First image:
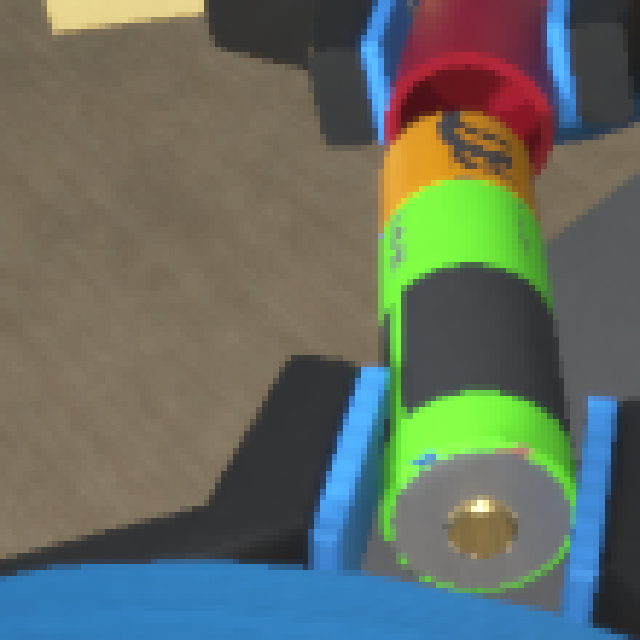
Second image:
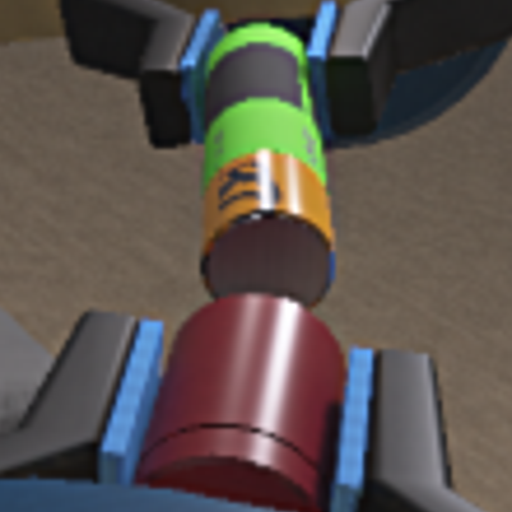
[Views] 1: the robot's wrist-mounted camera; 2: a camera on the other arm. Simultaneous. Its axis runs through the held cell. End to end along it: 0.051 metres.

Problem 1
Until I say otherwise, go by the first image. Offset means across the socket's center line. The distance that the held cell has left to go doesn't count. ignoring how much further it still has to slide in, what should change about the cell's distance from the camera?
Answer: make it farther
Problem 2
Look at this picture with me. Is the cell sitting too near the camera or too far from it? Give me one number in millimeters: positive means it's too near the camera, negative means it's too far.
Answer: +2 mm
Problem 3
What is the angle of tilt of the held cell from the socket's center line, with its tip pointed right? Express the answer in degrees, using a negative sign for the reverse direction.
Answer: -7.8
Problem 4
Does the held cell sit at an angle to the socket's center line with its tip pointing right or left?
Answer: left
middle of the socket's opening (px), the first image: (468, 130)
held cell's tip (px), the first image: (457, 176)
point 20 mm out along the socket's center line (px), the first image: (447, 230)
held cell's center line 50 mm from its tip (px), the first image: (481, 522)
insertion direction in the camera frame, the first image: [0.11, -0.54, 0.83]
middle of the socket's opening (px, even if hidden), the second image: (257, 368)
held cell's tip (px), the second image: (268, 269)
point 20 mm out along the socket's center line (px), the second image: (278, 259)
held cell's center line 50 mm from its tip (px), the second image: (258, 73)
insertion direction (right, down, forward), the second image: [-0.11, 0.55, -0.82]
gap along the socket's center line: 14 mm
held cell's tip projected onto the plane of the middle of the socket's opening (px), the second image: (252, 348)
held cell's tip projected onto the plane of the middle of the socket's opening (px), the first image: (471, 109)
